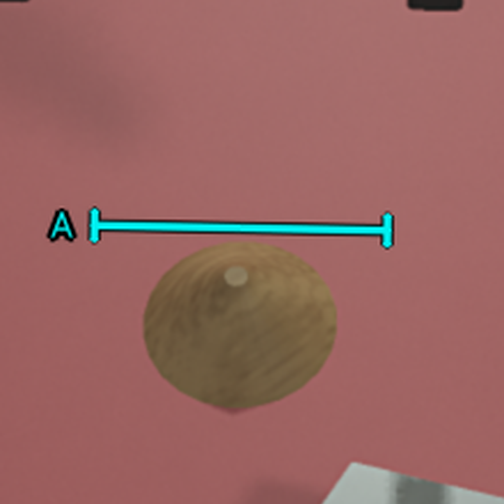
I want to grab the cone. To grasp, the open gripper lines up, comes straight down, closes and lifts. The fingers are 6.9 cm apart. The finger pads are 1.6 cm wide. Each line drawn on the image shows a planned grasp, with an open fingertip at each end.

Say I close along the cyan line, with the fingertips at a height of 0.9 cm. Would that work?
No
